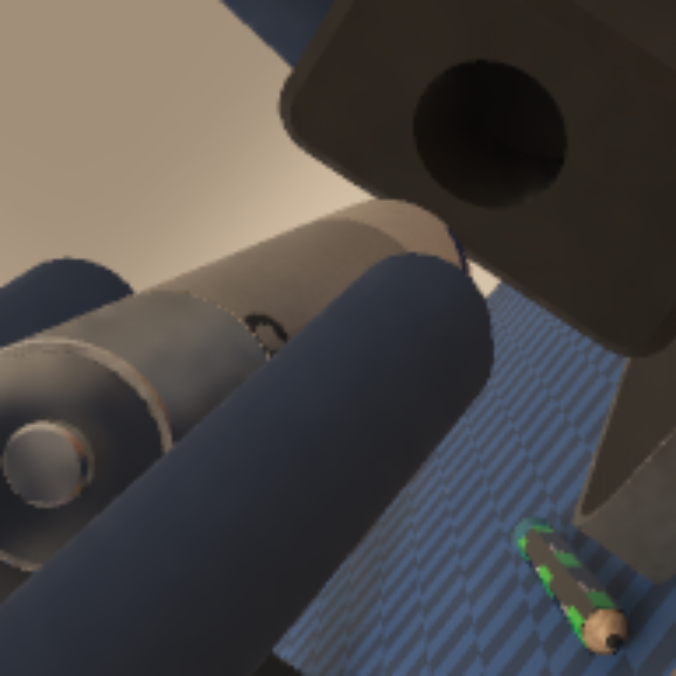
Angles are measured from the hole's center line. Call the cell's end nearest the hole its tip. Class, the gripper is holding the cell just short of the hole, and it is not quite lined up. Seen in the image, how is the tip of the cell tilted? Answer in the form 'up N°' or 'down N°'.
down 10°

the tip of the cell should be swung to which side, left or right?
right

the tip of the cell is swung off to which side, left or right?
left

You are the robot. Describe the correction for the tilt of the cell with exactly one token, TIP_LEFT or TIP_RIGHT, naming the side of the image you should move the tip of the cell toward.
TIP_RIGHT

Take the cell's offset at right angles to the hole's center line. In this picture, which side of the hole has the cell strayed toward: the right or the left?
It has strayed toward the right.

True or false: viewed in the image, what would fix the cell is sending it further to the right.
False

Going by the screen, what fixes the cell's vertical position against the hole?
Bring it higher

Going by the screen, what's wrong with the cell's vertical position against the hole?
It's low

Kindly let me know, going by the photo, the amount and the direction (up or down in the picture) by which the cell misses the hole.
Down, 3.8 mm
